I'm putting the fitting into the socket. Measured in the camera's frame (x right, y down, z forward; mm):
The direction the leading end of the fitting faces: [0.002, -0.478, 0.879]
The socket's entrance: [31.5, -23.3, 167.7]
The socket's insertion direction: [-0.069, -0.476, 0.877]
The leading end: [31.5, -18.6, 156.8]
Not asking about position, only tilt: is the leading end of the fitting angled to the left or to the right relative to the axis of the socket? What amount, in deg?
4 degrees right

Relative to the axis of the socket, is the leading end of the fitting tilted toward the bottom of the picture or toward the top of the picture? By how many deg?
0 degrees

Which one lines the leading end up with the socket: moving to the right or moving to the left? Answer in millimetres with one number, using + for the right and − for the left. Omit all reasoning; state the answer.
1

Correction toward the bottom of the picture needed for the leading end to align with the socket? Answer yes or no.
yes
